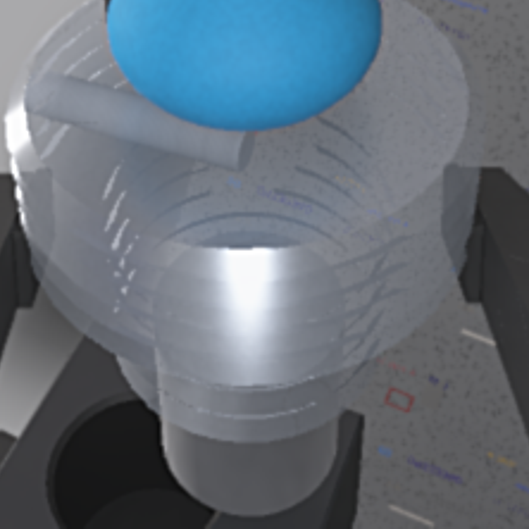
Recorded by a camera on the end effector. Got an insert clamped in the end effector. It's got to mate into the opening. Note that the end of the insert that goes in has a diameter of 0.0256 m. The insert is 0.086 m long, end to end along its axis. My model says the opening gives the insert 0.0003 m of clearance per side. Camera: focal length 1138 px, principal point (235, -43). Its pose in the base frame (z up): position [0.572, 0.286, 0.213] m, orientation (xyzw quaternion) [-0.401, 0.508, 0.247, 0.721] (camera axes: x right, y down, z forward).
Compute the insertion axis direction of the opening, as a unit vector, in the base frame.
[-0.33, 0.92, -0.19]

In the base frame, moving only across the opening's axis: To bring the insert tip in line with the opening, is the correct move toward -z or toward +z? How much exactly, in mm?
+z, 15.6 mm

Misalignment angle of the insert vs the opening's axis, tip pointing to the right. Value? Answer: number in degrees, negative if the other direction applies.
0

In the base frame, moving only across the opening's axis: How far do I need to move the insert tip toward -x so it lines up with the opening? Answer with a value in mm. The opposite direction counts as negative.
6.3

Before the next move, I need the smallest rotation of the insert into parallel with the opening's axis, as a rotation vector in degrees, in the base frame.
[0, 0, 0]

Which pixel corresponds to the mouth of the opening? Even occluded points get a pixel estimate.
(139, 470)

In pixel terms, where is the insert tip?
(250, 436)

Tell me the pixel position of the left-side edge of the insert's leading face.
(168, 443)

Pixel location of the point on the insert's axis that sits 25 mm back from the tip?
(249, 326)

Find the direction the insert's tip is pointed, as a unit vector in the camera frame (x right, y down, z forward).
[0.02, 0.83, 0.56]

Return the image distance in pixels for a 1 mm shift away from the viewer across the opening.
6.2

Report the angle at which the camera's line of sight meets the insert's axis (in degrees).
33 degrees

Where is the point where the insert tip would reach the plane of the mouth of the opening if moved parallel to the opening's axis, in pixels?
(250, 468)
